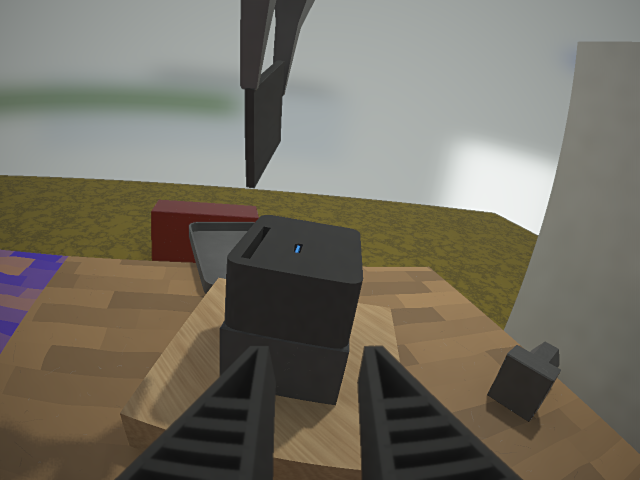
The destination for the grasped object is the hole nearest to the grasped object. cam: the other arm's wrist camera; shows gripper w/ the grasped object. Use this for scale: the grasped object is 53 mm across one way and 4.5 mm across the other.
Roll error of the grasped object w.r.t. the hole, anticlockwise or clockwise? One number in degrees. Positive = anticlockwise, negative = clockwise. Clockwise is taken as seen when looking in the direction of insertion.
-2
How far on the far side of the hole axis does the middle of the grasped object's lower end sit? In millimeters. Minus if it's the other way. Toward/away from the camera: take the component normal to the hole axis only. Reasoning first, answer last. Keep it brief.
Bottom at (265, 162), hole at (257, 240)
Gap along the axis ≈ 47.5 mm
Pushed straight in, it lands at (256, 242)
Its miss has a component of 1.5 px nearer to the camera
Scale that way ≈ 0.63 px/mm
Offset = 1.5 / 0.63 = 2.4 mm
Answer: -2.4
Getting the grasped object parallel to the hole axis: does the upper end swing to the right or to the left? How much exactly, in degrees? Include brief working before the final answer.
Bottom at (265, 162)
50 mm back along its center line: (266, 74)
If it were straight, that would be at (277, 71)
The difference has a component of 9.5 px to the left
At about 1.96 px/mm, that's 9.5 / 1.96 = 4.8 mm
Its upper end leans asin(4.8 / 50) = 6° that way, so its bottom points to the right
Answer: 6° right
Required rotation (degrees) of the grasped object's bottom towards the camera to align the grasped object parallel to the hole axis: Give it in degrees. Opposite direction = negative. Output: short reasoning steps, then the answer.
If it were straight, the grasped object would be seen about 81° from end-on
It's seen about 60° from end-on
Its upper end leans 81 - 60 = 21° nearer to the camera, so its bottom points further from the camera
Answer: +21
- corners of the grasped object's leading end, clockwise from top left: (273, 140), (280, 141), (254, 188), (246, 187)
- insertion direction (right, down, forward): [-0.15, 0.94, 0.31]
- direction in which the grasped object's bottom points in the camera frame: [-0.09, 0.76, 0.64]
